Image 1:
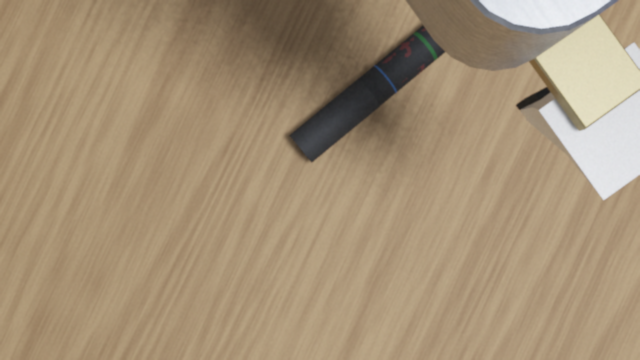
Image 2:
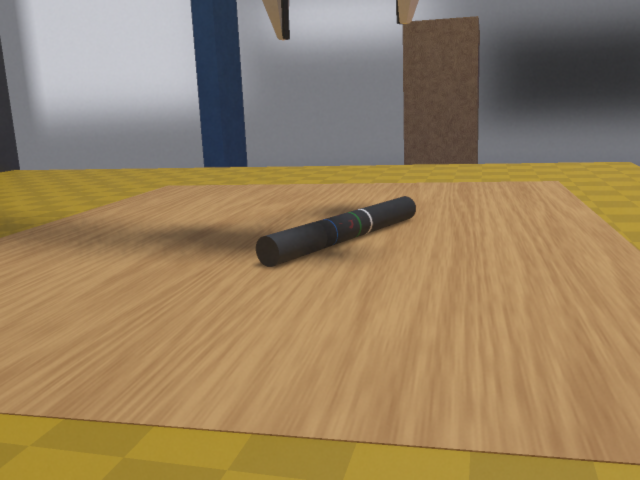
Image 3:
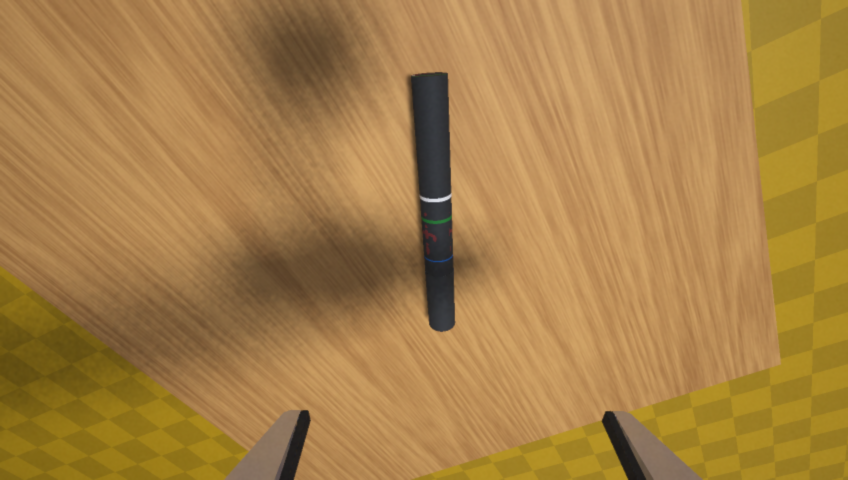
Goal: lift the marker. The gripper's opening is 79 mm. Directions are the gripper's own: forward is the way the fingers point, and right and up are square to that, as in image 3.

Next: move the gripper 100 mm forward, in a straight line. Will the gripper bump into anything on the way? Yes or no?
No
